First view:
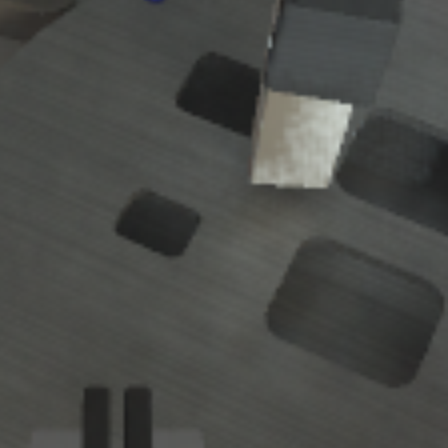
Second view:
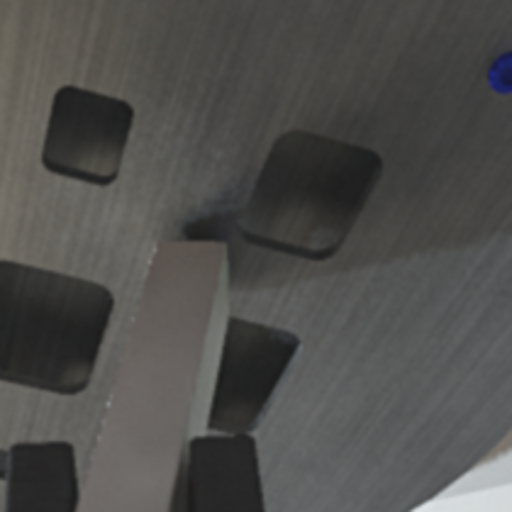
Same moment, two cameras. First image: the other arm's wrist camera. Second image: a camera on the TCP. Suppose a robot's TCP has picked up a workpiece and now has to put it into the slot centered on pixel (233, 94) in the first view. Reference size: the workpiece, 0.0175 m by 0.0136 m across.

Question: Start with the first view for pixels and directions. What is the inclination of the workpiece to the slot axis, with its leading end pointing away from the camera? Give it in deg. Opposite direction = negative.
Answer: +7
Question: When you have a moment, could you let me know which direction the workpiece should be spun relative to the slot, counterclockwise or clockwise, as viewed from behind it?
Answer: Clockwise
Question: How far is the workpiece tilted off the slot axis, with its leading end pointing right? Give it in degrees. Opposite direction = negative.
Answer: +1
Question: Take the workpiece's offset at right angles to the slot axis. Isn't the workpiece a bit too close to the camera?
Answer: Yes
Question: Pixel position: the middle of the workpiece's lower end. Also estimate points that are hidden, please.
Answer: (289, 161)
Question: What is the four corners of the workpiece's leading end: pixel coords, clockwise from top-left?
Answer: (255, 136), (324, 141), (323, 187), (253, 182)
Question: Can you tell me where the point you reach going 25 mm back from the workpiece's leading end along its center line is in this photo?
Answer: (303, 101)
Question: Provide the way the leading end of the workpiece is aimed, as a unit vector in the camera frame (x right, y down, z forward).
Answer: [0.02, 0.39, 0.92]
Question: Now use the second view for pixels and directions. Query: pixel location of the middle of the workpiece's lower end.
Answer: (193, 277)
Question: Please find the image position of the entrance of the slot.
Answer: (307, 199)
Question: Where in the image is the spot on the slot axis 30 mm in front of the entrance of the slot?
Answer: (318, 306)
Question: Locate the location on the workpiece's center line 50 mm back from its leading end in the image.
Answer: (148, 463)
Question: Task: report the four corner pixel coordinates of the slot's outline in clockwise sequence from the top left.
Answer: (281, 124), (391, 155), (330, 265), (231, 239)
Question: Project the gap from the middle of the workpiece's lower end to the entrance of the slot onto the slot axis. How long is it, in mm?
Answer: 3.9 mm
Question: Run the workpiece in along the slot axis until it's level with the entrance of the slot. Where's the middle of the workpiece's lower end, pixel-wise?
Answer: (194, 264)
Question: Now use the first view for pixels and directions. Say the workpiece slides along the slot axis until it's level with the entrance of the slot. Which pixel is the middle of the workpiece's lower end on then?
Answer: (286, 172)
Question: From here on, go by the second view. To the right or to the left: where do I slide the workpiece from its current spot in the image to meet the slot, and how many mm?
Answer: To the right, 21.8 mm
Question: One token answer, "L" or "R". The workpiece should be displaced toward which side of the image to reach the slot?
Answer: R
